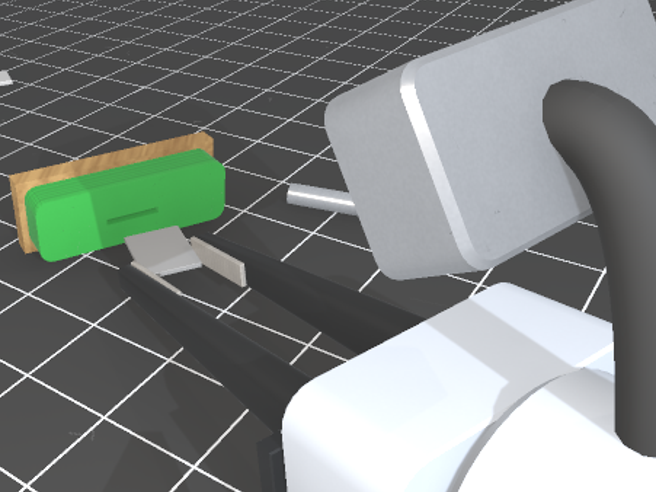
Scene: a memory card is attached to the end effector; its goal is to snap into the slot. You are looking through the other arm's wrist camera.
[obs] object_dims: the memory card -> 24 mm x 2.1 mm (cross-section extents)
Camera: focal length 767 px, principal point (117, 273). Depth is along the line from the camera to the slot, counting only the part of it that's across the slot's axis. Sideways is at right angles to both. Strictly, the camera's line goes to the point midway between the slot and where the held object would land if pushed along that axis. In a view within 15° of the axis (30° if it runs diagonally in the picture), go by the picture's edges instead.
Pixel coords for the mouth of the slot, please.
(133, 216)
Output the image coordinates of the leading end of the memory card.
(150, 233)
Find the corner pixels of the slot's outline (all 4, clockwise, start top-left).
(106, 219), (158, 206), (158, 212), (107, 225)
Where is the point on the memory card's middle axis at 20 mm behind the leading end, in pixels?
(164, 256)
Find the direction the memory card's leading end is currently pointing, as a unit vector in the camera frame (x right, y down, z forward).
[-0.24, -0.52, 0.82]
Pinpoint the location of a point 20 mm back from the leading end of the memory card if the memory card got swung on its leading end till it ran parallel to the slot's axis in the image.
(171, 255)
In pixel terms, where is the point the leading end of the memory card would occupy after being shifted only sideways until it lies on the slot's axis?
(144, 228)
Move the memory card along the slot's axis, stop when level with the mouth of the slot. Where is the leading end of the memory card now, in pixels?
(139, 220)
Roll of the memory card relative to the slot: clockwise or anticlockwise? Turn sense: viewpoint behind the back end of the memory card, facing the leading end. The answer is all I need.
Anticlockwise
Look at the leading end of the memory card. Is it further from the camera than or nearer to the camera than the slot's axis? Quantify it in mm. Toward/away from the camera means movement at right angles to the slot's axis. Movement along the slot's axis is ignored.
4.3 mm further
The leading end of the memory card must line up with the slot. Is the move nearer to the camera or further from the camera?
Nearer
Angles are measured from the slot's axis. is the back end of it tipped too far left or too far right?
left
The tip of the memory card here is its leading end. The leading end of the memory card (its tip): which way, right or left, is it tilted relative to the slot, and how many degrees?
Right, 7°
